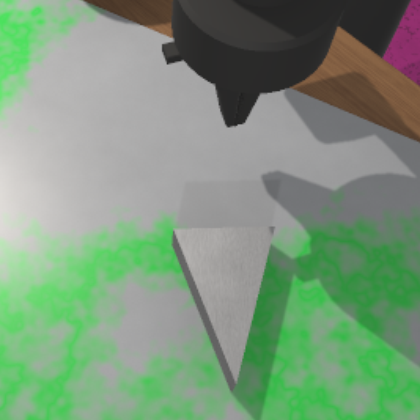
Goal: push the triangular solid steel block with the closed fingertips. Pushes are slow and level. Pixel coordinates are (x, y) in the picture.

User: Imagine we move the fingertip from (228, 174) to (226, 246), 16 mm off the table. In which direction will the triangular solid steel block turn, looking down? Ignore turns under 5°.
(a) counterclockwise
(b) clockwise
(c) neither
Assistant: c
